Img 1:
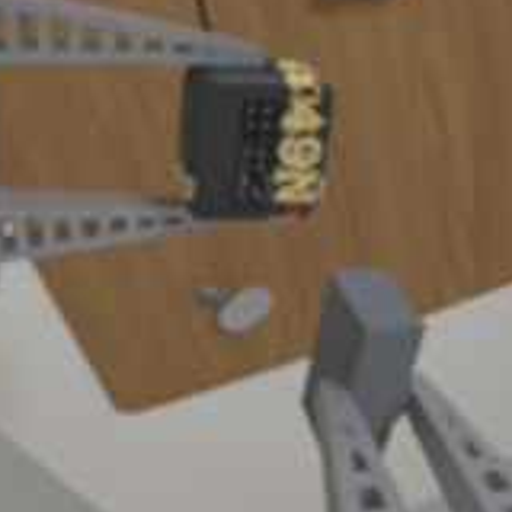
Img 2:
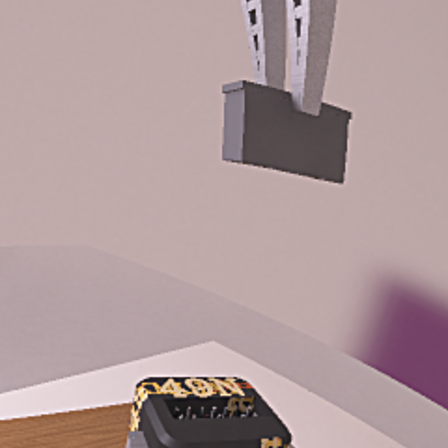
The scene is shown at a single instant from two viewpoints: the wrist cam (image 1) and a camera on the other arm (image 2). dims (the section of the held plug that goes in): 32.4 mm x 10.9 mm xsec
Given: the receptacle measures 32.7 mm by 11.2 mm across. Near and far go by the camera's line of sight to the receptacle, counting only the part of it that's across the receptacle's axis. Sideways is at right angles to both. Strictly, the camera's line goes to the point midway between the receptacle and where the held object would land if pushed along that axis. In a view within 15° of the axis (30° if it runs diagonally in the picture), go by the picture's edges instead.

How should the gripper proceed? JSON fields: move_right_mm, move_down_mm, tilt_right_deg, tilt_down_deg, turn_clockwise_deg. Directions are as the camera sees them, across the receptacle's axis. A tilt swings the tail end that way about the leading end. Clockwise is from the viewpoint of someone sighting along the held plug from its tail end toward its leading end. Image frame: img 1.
{"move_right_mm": 0.0, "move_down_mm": -8.0, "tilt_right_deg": 0, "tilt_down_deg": 0, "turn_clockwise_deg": 0}
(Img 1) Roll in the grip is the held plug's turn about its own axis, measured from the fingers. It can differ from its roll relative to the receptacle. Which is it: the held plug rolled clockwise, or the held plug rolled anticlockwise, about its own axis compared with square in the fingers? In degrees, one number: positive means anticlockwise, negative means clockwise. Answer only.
0
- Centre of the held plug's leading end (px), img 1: (339, 337)
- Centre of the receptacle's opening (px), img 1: (256, 156)
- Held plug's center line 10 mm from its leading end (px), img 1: (356, 369)
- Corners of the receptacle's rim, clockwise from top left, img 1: (242, 98), (283, 99), (269, 210), (230, 211)
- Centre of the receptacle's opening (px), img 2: (218, 407)
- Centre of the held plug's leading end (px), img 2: (284, 171)
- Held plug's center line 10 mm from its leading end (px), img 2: (287, 133)
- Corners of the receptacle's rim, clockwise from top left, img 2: (162, 398), (255, 396), (271, 415), (173, 419)
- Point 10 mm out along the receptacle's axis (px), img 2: (225, 377)
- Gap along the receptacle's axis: 69 mm
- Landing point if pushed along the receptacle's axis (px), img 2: (241, 406)
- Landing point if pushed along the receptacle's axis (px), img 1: (253, 183)
